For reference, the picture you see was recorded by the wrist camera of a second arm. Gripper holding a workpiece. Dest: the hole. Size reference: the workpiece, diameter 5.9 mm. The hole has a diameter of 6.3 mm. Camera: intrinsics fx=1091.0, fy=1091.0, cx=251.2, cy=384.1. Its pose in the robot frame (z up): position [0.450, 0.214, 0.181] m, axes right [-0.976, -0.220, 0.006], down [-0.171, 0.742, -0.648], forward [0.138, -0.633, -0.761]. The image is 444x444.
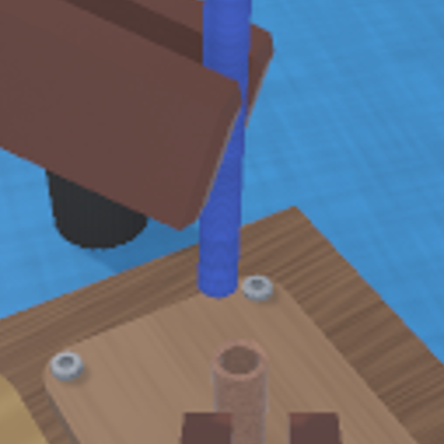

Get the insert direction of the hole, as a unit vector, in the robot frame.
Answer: [0.00, 0.00, -1.00]

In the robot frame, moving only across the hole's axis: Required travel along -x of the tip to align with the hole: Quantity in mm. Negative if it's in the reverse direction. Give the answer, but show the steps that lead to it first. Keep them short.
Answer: Move right ≈ 3.3 mm, along [-0.97, -0.24, 0.00]
Move to the far side ≈ 1.9 mm, along [0.24, -0.97, 0.00]
x: 3.3 × -0.97 + 1.9 × 0.24 = -2.7 mm
Answer: 2.7

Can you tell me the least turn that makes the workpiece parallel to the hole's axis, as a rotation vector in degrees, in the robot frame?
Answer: [-8, 1, 0]

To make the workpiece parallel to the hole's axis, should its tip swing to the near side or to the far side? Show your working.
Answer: Tip at (217, 288)
30 mm back along its center line: (223, 106)
If it were straight, that would be at (213, 123)
The difference has a component of 19.2 px to the far side
At about 4.58 px/mm, that's 19.2 / 4.58 = 4.2 mm
Its back end leans asin(4.2 / 30) = 8° that way, so its tip points to the near side
Answer: Far side

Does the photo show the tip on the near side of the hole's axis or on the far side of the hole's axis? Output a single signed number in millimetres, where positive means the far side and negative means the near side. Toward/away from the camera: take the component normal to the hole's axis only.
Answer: -1.9

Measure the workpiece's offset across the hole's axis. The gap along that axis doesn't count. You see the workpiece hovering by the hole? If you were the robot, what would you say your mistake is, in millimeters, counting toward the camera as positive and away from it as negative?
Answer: +1.9 mm

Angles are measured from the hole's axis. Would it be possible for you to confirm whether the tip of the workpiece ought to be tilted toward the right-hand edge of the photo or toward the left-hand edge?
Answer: It ought to be tilted toward the right-hand edge.

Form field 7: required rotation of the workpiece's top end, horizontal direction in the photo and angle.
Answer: Left, 3°

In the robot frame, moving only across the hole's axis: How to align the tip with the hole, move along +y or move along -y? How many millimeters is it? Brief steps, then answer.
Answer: Move right ≈ 3.3 mm, along [-0.97, -0.24, 0.00]
Move to the far side ≈ 1.9 mm, along [0.24, -0.97, 0.00]
y: 3.3 × -0.24 + 1.9 × -0.97 = -2.6 mm
Answer: 2.6 mm -y
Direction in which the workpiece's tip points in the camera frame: [-0.05, 0.75, 0.66]
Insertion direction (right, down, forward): [-0.01, 0.65, 0.76]
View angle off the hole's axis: 42°
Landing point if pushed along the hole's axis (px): (219, 368)
